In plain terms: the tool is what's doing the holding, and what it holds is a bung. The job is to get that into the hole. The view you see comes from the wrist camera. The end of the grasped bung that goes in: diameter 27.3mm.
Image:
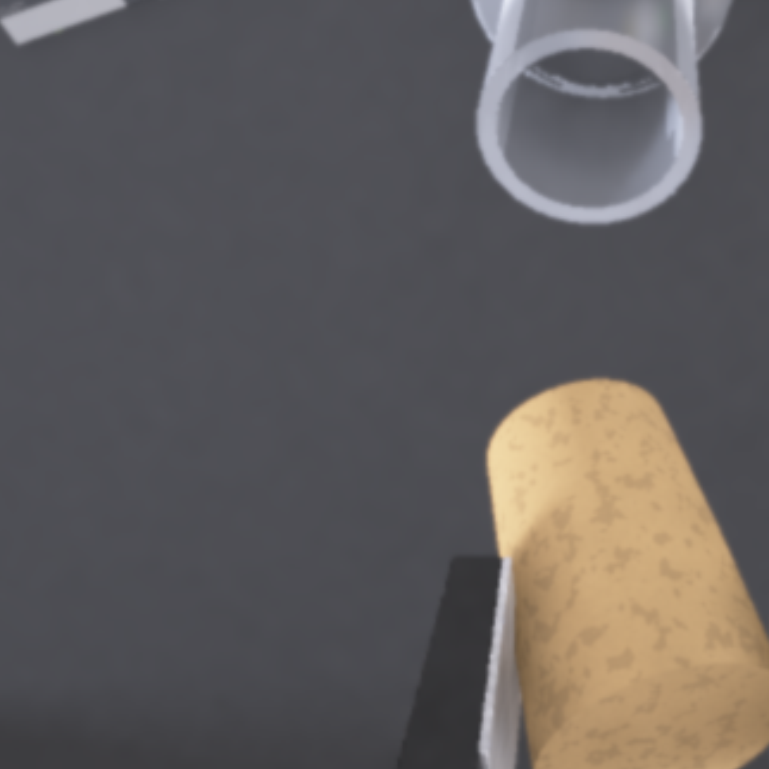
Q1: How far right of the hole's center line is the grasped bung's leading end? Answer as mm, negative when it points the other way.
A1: 1.6
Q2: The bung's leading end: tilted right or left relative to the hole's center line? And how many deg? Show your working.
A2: Leading end at (577, 444)
30 mm back along its center line: (636, 640)
If it were straight, that would be at (565, 639)
The difference has a component of 71.7 px right
At about 8.68 px/mm, that's 71.7 / 8.68 = 8.3 mm
Its rear end leans asin(8.3 / 30) = 16° that way, so its leading end points left
Answer: Left, 16°
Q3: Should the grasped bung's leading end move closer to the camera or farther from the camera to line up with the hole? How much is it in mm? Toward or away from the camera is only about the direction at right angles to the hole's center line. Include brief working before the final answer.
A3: Leading end at (577, 444), hole at (589, 131)
Gap along the axis ≈ 39.0 mm
Pushed straight in, it lands at (589, 267)
Its miss has a component of 135.4 px farther from the camera
Scale that way ≈ 5.22 px/mm
Offset = 135.4 / 5.22 = 25.9 mm
Answer: Closer, 25.9 mm
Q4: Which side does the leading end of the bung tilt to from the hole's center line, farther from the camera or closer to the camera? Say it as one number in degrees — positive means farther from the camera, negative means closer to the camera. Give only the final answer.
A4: -2
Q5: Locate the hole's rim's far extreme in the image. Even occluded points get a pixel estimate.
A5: (584, 207)
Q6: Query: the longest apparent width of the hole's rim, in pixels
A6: 186 px
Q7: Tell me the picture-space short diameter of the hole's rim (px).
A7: 159 px
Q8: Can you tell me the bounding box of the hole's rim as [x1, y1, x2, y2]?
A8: [496, 48, 682, 207]
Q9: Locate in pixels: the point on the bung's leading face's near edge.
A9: (583, 381)
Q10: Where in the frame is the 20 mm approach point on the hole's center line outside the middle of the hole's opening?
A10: (583, 207)
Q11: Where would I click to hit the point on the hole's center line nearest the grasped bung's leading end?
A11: (576, 296)
